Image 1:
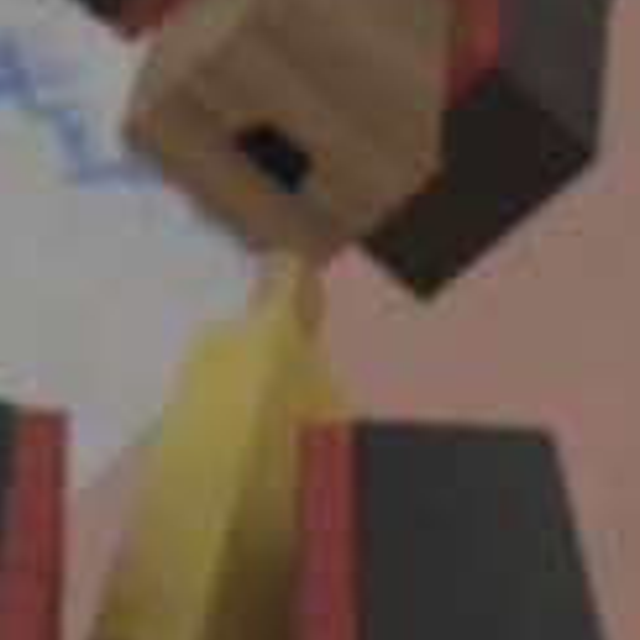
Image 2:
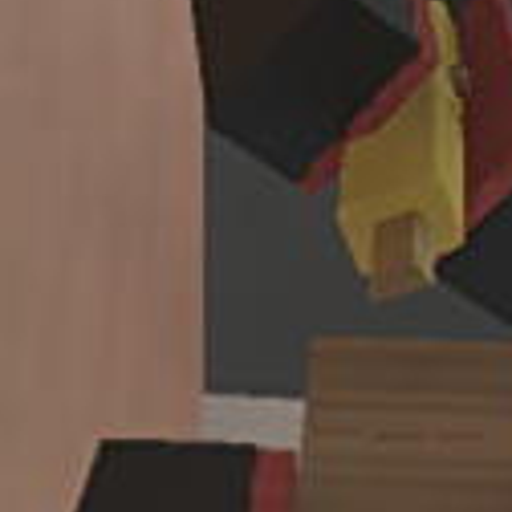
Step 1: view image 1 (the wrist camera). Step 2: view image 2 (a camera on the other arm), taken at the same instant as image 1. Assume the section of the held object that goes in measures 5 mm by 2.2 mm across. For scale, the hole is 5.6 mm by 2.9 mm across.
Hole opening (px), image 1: (275, 154)
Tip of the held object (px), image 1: (298, 279)
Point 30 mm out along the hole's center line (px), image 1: (218, 440)
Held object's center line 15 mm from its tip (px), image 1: (249, 453)
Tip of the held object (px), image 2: (397, 281)
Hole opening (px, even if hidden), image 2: (422, 412)
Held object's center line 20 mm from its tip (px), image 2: (403, 169)
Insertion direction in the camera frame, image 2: [-0.02, 0.50, -0.87]
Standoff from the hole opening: 13.6 mm
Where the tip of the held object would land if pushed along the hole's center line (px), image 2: (391, 394)
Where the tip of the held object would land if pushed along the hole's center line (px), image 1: (318, 162)

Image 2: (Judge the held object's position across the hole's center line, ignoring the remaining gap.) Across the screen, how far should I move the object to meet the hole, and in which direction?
2.2 mm to the right

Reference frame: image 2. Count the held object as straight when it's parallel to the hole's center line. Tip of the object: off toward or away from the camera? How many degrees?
Toward, 7°

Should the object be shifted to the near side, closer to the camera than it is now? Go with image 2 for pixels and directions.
No

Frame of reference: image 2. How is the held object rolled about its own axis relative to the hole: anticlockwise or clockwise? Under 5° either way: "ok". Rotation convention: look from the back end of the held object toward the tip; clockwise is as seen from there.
Clockwise

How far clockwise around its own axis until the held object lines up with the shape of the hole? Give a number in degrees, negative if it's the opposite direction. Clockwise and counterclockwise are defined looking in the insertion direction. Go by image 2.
-21

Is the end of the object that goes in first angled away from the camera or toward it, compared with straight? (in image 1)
toward
